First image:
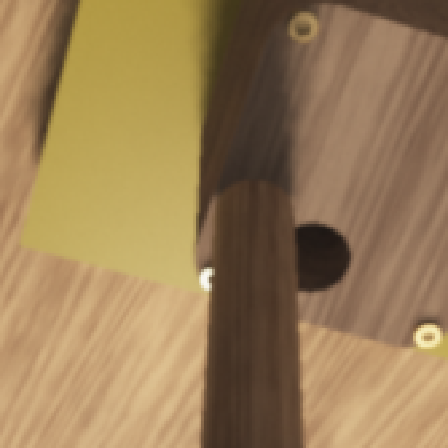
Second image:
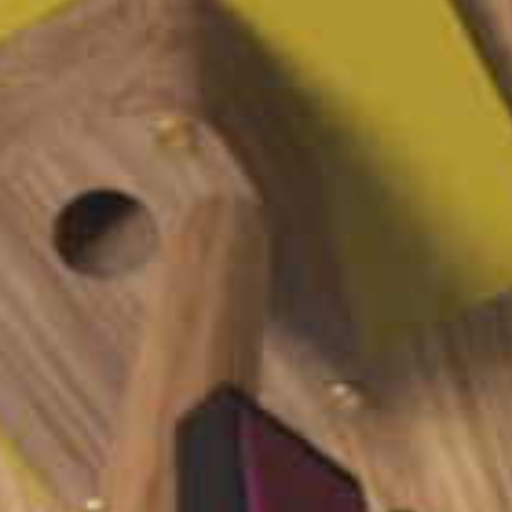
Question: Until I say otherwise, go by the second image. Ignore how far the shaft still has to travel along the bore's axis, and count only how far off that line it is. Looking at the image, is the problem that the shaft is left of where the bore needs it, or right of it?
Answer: It's right of it.
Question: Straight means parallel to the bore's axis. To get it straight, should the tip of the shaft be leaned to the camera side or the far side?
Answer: Lean it 8.2° to the camera side.
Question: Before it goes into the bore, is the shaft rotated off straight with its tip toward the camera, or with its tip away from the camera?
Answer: It's rotated with its tip away from the camera.
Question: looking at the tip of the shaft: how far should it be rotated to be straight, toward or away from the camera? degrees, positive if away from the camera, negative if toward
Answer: -8.2°
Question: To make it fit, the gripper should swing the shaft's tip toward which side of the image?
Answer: Left
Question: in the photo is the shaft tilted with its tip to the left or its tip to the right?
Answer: right
